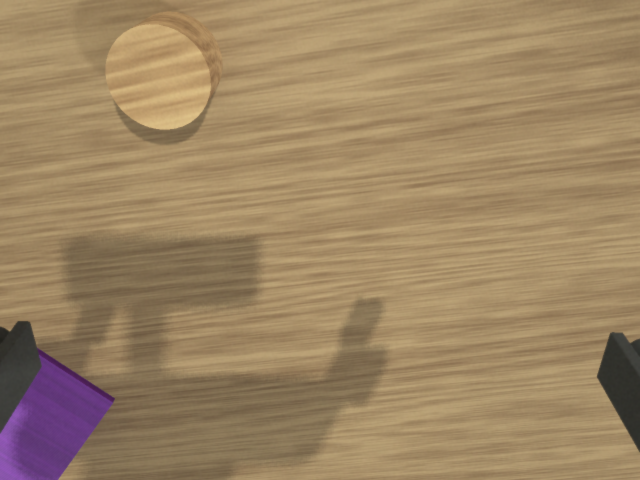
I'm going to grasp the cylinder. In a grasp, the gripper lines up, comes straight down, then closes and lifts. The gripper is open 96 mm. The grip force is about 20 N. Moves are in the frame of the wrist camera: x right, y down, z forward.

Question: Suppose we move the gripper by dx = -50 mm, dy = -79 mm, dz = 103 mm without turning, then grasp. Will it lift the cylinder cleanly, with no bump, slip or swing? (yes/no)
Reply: yes

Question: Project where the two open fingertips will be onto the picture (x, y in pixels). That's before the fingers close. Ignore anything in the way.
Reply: (30, 59) and (313, 64)

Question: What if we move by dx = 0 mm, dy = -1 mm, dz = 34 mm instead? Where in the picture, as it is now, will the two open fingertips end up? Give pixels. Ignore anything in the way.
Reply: (108, 312) and (531, 320)
